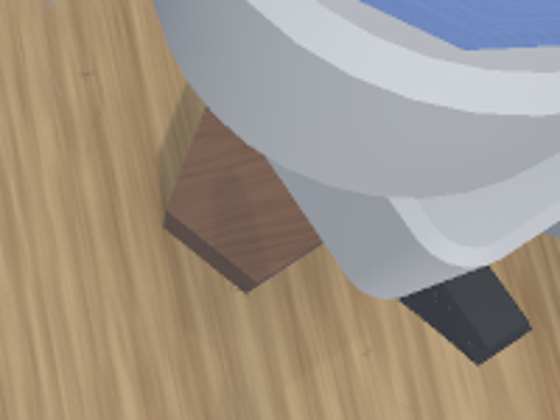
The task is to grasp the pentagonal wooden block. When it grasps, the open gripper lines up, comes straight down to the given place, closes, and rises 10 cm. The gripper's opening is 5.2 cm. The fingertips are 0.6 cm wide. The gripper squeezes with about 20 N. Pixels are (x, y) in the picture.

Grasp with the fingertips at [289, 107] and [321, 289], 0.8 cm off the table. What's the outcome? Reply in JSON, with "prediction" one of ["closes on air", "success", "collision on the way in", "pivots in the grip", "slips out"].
{"prediction": "success"}
